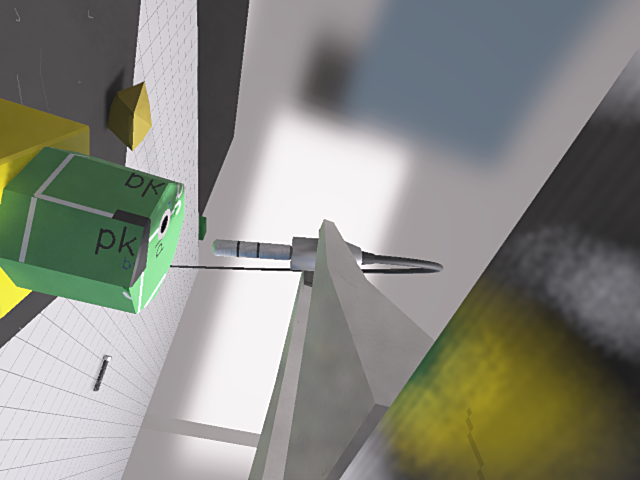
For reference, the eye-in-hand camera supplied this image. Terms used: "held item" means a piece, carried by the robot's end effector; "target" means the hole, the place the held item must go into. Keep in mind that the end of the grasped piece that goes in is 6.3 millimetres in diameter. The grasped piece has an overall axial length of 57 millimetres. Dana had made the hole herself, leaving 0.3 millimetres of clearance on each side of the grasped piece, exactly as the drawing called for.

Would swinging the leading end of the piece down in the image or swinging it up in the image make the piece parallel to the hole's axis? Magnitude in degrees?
Up, 11 degrees
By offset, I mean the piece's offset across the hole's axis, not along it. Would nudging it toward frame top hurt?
No
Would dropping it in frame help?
No
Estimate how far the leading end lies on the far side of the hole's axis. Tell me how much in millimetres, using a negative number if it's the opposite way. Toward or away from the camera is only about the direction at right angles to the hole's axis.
4.9
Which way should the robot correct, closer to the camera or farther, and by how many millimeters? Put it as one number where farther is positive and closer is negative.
-4.9 mm
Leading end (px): (213, 247)
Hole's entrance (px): (164, 224)
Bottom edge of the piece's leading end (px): (212, 252)
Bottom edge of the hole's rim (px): (161, 233)
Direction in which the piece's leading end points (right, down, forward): [-0.99, -0.08, -0.13]
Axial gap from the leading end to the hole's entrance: 18.1 mm
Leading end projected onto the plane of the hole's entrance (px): (164, 234)
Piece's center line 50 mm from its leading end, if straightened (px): (335, 280)
